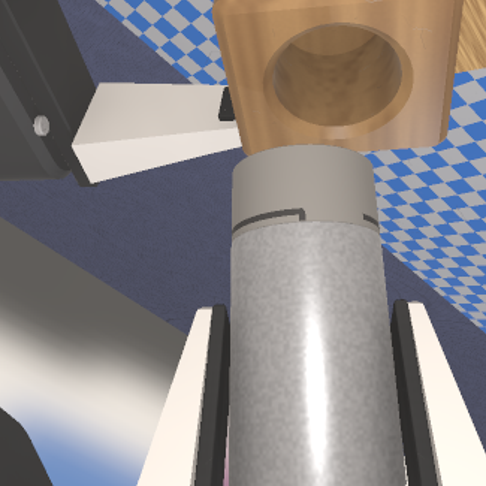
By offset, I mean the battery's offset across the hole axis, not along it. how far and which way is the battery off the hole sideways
7.8 mm left
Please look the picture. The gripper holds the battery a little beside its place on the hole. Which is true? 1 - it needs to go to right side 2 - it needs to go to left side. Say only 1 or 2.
1
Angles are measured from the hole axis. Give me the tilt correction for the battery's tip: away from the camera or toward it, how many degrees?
Away from the camera, 20°
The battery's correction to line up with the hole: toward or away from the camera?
Toward
